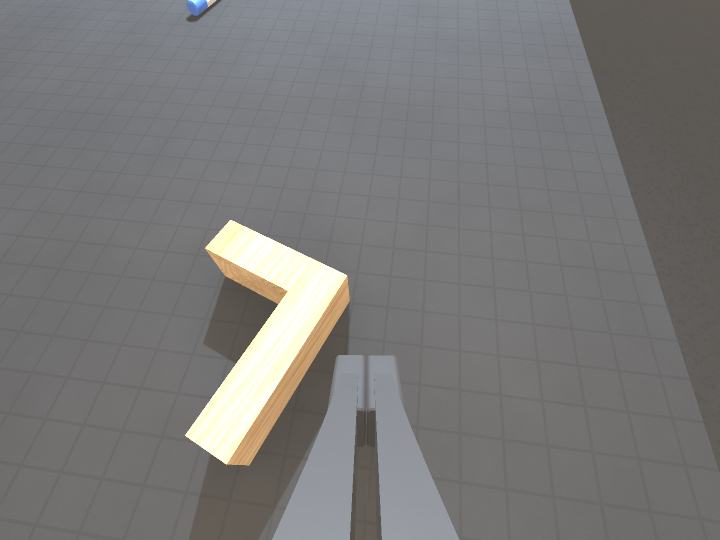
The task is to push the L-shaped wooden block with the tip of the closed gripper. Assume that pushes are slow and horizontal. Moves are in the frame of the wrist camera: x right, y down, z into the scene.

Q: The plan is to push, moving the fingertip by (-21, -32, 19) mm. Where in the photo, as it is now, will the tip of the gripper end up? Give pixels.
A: (315, 282)

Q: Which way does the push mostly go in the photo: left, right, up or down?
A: up

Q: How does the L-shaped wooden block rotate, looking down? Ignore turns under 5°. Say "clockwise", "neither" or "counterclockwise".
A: counterclockwise
